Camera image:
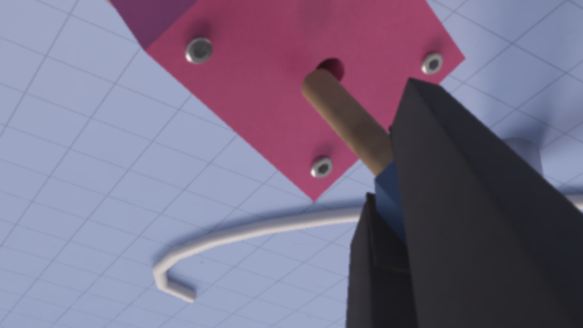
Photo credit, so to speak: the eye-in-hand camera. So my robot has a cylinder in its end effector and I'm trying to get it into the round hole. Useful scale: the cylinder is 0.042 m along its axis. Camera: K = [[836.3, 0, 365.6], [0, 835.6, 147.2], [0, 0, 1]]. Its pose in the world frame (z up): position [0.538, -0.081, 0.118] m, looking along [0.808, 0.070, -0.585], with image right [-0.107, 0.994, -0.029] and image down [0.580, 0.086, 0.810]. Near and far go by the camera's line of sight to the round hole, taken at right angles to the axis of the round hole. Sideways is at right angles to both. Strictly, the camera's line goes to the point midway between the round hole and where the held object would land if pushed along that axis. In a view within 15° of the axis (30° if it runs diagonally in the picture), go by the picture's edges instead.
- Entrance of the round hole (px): [329, 73]
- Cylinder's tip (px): [317, 84]
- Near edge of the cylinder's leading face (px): [307, 74]
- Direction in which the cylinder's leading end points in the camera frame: [-0.48, -0.52, 0.71]
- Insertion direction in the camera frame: [-0.48, -0.51, 0.72]
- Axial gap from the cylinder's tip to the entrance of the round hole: 3.9 mm
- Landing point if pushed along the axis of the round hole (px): [306, 73]
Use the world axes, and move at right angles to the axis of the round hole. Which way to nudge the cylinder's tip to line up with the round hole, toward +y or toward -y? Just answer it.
+y
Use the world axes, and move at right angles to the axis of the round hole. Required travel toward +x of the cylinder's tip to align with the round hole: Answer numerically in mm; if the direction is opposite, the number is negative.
1.3
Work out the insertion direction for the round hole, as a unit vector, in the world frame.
[0.34, -0.47, -0.82]
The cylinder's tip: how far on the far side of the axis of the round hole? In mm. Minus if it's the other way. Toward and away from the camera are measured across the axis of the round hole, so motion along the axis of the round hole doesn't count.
-3.3
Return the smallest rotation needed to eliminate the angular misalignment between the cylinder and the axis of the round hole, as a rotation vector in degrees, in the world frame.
[0, -1, 0]
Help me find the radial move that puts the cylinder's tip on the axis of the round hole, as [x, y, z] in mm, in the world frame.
[1.3, 3.6, -1.6]
